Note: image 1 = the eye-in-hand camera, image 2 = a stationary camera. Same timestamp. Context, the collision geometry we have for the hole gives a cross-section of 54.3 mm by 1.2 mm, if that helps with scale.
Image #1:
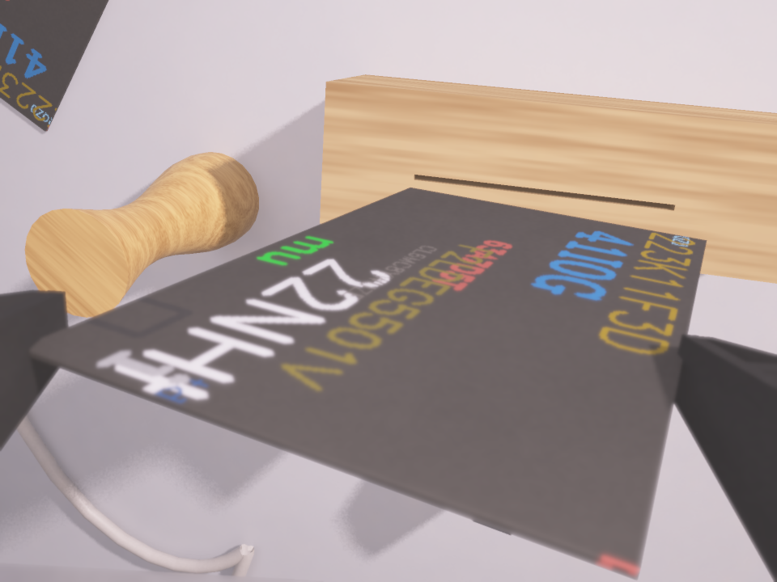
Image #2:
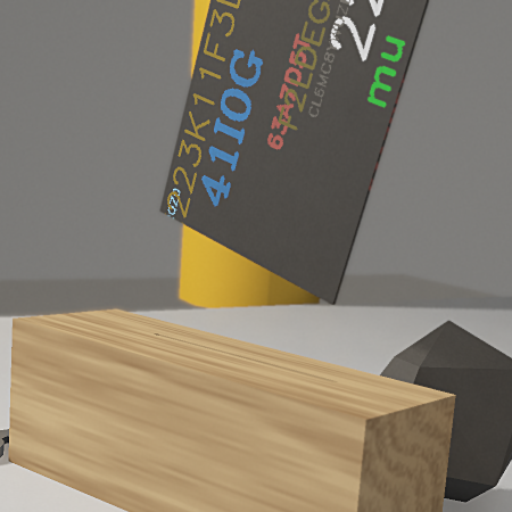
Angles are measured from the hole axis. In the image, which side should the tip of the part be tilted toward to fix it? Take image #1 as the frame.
Left
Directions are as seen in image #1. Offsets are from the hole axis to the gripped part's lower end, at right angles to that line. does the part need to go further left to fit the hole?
yes
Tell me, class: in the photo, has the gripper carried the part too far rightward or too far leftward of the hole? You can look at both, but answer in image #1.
It has carried it too far rightward.
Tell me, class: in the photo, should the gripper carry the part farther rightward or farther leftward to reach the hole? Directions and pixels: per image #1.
It should carry it farther leftward.
